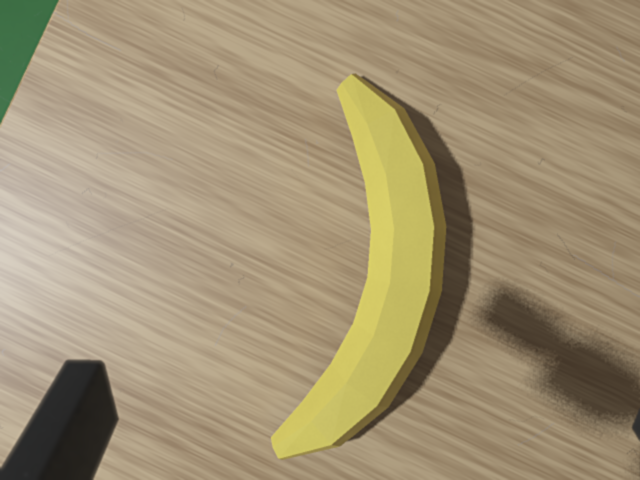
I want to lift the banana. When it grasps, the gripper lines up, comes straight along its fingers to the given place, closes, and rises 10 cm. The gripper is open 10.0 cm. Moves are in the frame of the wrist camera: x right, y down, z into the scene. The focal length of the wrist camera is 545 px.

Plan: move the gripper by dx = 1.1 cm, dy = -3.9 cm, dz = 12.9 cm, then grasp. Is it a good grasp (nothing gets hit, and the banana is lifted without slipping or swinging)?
Yes

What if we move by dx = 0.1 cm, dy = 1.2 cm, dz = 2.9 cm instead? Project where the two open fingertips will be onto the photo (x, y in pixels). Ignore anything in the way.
(161, 405) and (573, 412)

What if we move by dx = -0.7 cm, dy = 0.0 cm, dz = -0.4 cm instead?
(63, 398) and (614, 407)
